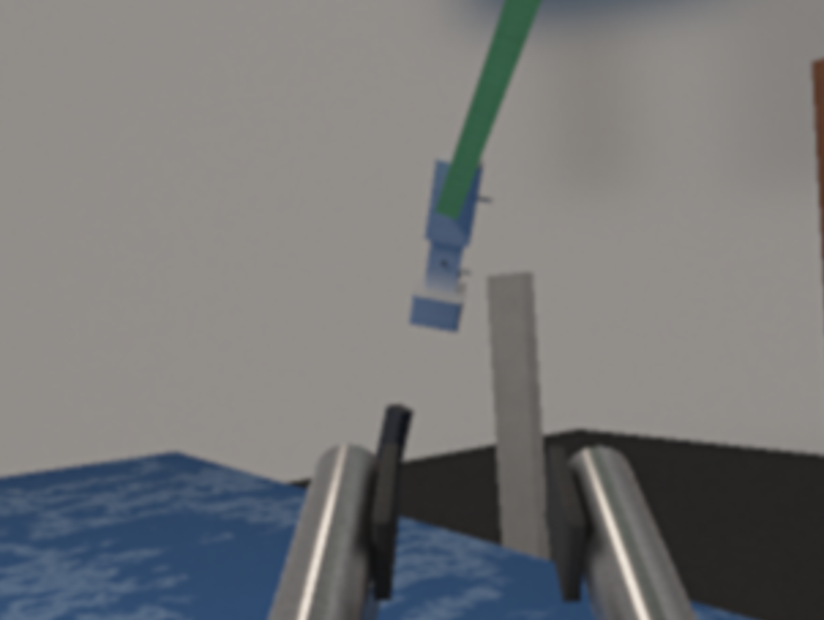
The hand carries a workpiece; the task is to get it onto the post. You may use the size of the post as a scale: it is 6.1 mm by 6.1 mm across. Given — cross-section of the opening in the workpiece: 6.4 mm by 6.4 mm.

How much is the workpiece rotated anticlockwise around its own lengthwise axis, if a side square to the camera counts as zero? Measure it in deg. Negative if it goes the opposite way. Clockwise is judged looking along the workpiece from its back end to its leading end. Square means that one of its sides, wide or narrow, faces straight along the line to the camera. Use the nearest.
-3
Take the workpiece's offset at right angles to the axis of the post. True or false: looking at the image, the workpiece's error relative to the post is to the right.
True
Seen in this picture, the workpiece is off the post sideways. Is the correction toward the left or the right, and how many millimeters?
Toward the left, 4.4 mm
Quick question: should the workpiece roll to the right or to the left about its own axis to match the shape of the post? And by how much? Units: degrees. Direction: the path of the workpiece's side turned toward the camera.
Left, 33°
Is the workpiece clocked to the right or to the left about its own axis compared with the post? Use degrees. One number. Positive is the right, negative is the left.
33
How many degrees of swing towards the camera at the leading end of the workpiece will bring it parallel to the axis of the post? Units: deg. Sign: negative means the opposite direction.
18
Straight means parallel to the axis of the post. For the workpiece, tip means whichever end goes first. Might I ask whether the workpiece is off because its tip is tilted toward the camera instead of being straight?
No
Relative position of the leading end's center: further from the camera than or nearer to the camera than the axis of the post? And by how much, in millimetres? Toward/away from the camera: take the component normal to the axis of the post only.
Hard to tell from this view: probably between 8.0 mm nearer and 4.0 mm further. A closer look or another angle would help.
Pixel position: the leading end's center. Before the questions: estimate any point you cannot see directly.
(435, 316)
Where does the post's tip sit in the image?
(400, 408)
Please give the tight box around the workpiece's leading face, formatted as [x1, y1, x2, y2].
[407, 300, 462, 333]
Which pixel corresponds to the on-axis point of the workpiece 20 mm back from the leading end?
(445, 256)
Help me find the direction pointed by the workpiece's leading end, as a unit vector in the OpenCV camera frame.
[-0.15, 0.85, 0.50]
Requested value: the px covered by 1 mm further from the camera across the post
1.0
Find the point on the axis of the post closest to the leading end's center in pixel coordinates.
(421, 311)
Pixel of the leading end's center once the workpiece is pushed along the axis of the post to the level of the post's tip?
(413, 414)
